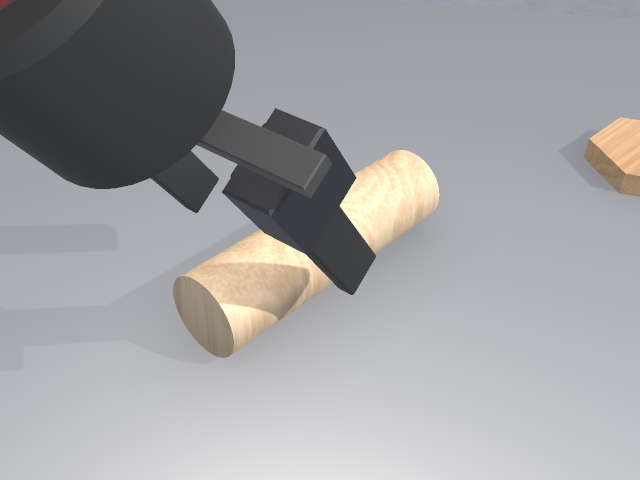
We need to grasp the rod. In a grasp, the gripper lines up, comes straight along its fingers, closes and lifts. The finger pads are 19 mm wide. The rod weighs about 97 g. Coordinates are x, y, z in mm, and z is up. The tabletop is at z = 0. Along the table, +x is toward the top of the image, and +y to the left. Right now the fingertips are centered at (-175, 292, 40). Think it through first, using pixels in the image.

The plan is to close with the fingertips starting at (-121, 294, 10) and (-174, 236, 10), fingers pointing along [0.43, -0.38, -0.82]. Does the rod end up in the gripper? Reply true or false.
Open fingertips: (277, 212) and (398, 283)
Their height above the table: 10 mm
Way in: clear.
The fingers overlap it by 42 mm from their tips.
Width at the pads: 38 mm
Once gripped, the pads press on it head-on.
Weight: about 97 g
Center of mass: (317, 243)
The pads can hold that.
Answer: true
